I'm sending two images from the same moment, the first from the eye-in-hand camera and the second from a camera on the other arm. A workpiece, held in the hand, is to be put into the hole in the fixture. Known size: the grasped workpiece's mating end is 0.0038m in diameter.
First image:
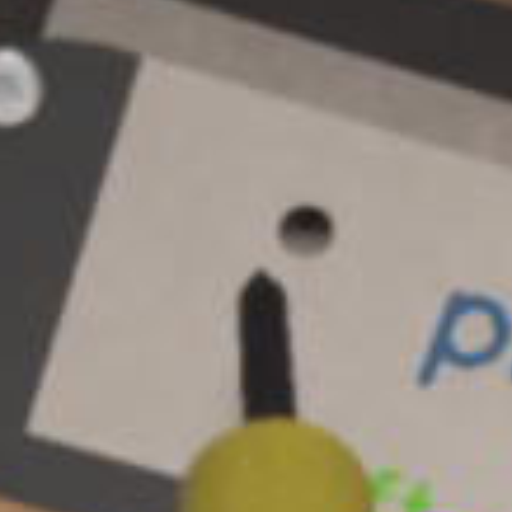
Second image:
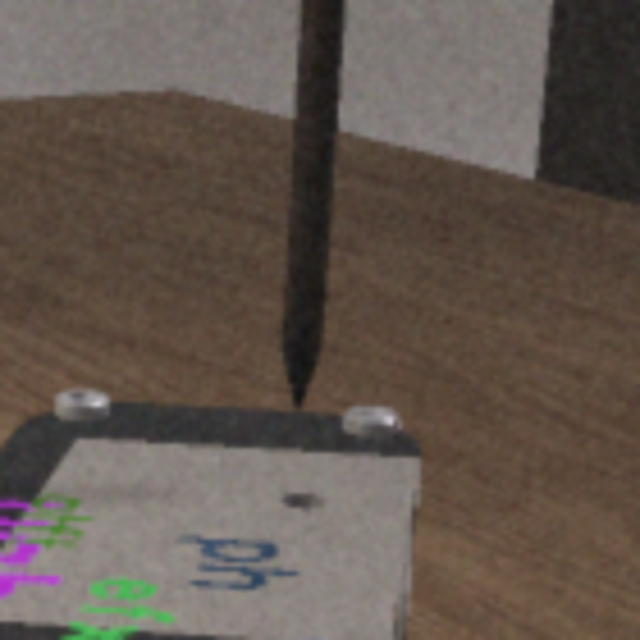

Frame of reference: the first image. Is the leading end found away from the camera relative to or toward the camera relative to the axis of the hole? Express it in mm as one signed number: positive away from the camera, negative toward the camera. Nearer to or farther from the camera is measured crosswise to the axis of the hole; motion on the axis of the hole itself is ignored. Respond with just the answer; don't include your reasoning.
0.3
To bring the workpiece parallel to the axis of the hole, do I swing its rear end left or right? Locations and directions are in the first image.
left
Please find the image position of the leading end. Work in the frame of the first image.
(260, 271)
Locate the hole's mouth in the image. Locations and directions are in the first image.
(306, 231)
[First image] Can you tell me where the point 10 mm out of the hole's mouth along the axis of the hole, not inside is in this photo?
(305, 280)
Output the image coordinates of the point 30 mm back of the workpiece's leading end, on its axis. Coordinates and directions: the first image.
(271, 447)
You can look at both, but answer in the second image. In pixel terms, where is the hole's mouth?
(303, 501)
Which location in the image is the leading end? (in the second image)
(297, 409)
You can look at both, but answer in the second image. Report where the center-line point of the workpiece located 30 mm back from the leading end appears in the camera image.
(319, 66)
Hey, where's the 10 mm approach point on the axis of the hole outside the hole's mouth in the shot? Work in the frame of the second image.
(309, 394)
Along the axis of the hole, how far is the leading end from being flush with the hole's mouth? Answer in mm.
7.7 mm
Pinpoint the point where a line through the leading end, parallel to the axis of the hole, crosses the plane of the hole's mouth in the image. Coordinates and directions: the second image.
(293, 490)
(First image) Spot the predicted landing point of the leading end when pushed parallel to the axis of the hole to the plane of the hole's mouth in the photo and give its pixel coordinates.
(262, 233)
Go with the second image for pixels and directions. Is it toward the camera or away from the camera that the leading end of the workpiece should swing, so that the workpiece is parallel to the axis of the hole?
toward
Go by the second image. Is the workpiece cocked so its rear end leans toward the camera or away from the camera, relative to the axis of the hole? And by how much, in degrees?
toward, 3°
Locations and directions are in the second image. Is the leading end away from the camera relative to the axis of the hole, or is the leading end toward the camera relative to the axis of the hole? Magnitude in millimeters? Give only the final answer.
away, 3.4 mm
